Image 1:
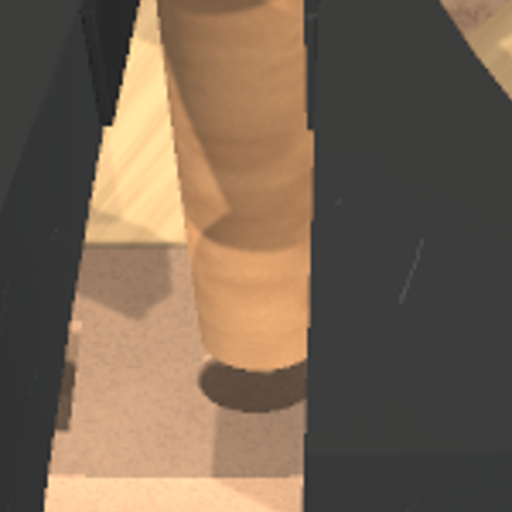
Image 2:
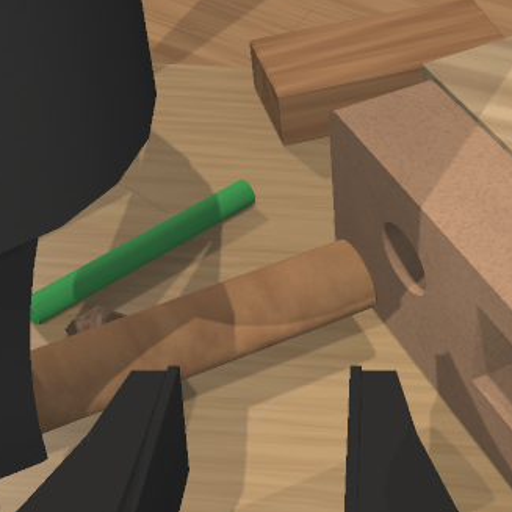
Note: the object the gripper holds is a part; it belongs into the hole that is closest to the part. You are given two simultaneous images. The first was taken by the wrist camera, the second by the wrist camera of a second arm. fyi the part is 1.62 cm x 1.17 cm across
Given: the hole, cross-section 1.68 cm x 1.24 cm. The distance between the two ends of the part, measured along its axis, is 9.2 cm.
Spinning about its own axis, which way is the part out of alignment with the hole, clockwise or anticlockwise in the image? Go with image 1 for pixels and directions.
It's out clockwise.
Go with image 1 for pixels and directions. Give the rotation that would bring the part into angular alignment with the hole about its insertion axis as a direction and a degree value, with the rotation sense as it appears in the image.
anticlockwise 3 deg
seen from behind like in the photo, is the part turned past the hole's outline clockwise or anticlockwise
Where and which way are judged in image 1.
clockwise
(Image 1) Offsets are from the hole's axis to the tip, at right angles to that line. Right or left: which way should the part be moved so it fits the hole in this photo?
left
